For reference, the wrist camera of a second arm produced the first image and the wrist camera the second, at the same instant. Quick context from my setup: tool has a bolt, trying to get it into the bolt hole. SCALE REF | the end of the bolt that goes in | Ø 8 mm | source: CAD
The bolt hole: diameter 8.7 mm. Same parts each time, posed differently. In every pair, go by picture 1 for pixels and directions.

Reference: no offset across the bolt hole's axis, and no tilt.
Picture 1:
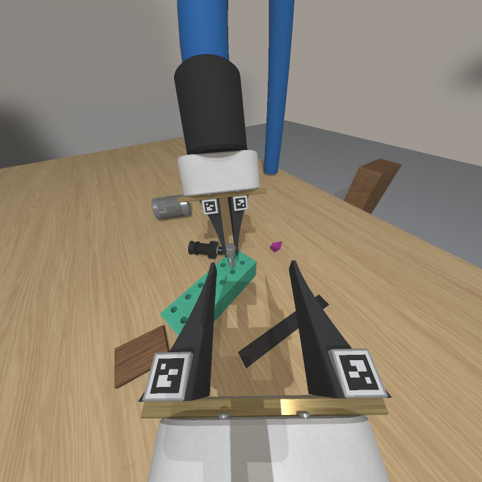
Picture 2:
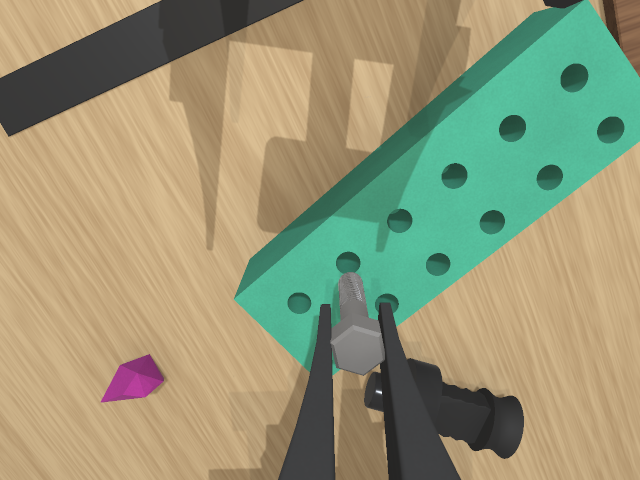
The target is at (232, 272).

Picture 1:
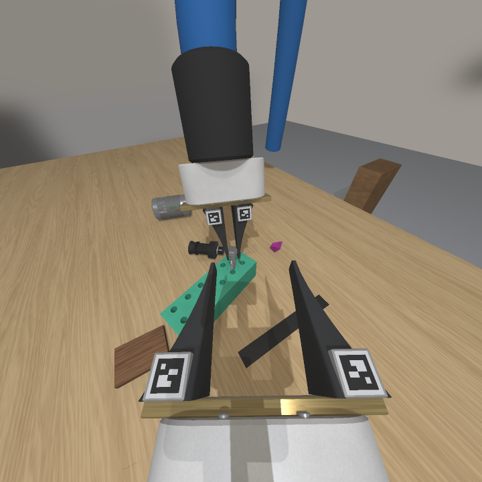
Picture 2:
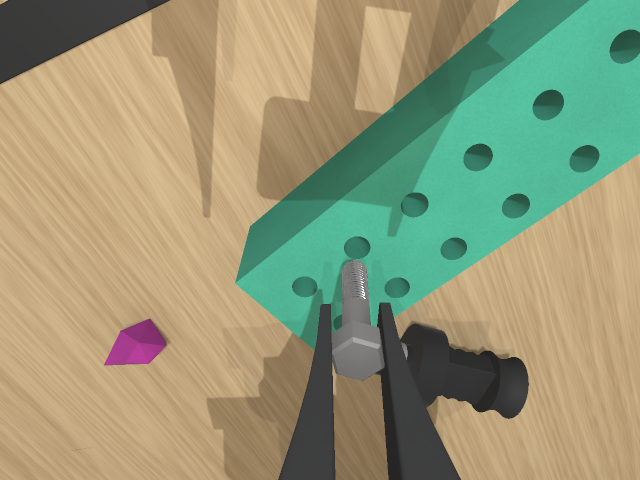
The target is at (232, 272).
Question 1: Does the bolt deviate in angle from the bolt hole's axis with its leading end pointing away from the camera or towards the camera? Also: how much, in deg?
away, 1°

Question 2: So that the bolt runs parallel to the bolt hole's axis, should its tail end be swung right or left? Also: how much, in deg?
left, 2°

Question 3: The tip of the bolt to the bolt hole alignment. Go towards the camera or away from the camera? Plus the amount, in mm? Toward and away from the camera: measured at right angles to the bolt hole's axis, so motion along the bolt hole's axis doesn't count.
towards, 3.5 mm
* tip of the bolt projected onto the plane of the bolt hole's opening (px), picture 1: (233, 270)
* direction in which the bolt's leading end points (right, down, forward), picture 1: [-0.02, 0.70, 0.72]
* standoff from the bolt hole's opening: 8.1 mm

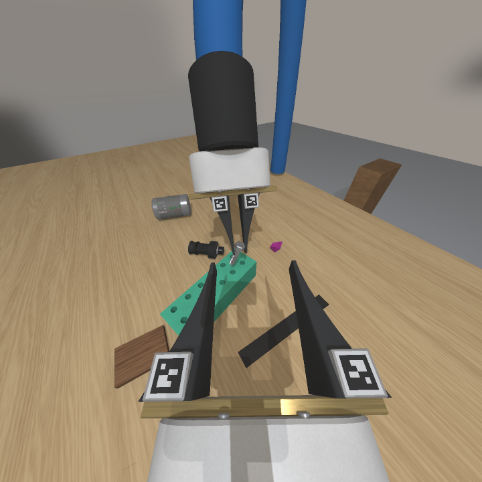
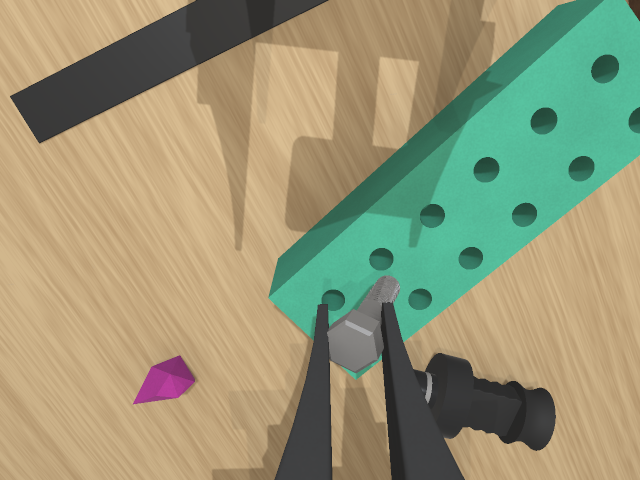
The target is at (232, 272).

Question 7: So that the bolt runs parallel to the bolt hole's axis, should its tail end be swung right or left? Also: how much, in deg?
left, 19°

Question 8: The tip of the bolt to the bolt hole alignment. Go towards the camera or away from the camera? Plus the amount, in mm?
towards, 1.4 mm
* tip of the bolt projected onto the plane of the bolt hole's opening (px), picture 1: (232, 271)
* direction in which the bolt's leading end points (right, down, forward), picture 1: [-0.32, 0.68, 0.66]
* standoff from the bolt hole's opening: 20.7 mm

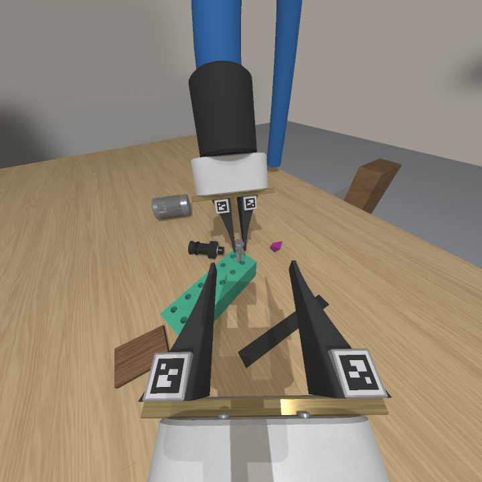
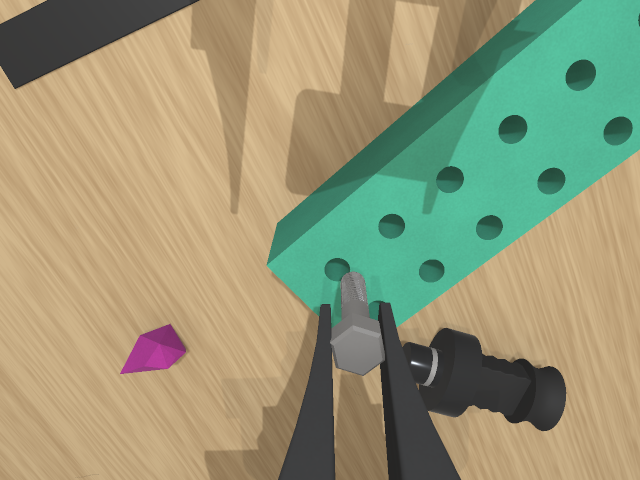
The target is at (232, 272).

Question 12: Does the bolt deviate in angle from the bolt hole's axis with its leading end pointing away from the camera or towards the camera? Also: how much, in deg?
away, 3°

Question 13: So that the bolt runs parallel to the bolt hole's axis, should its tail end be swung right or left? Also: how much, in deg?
left, 2°

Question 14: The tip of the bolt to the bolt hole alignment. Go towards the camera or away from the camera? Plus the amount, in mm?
towards, 16.7 mm
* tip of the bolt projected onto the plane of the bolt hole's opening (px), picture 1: (239, 262)
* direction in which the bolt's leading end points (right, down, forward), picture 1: [-0.01, 0.67, 0.74]
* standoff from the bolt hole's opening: 8.7 mm

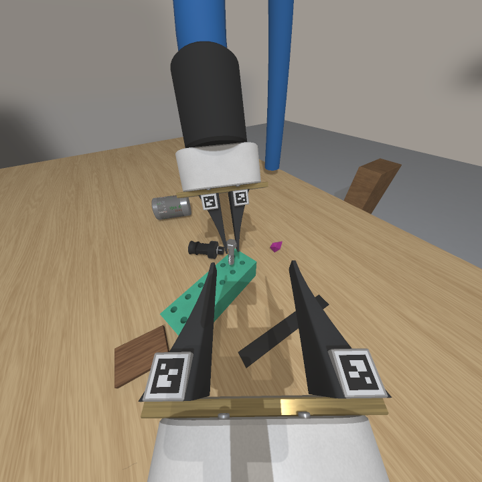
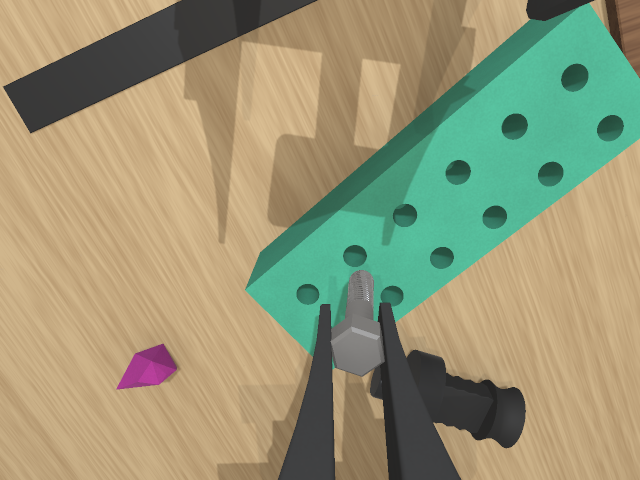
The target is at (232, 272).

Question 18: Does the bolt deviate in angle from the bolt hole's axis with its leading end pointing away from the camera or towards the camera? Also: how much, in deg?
towards, 2°

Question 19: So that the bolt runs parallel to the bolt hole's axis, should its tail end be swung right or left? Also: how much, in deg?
left, 4°

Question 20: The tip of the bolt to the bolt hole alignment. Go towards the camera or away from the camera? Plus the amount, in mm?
away, 1.0 mm
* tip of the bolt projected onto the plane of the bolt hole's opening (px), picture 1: (232, 272)
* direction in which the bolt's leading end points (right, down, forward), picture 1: [-0.05, 0.73, 0.68]
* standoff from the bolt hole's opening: 24.7 mm

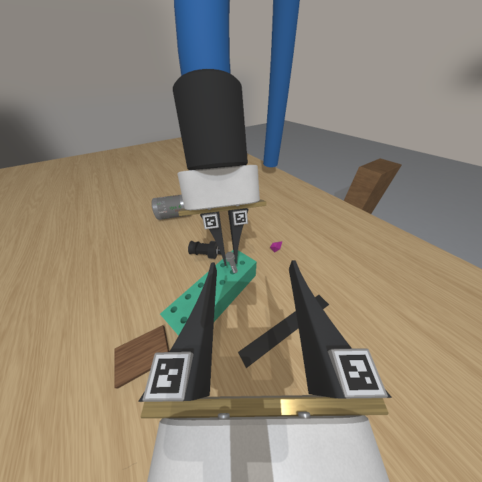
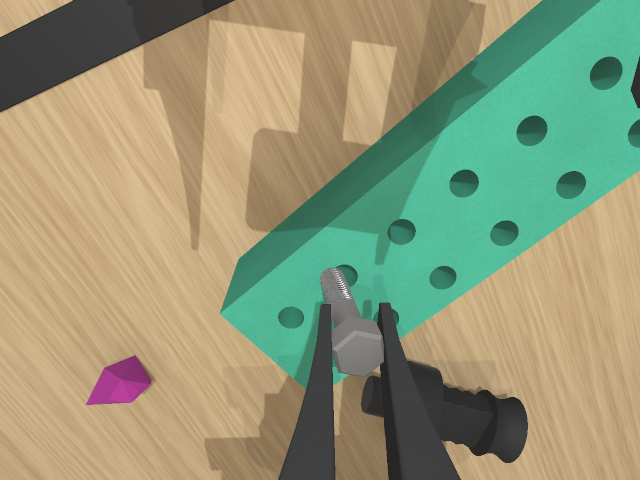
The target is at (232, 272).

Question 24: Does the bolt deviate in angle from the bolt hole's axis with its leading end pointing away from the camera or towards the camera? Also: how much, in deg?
away, 2°

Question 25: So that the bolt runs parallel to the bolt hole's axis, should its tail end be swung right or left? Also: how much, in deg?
right, 9°

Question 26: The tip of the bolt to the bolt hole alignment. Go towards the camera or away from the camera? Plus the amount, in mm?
towards, 0.1 mm
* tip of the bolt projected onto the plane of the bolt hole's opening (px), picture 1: (235, 271)
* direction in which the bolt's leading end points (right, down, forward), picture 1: [0.16, 0.66, 0.73]
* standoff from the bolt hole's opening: 1.3 mm
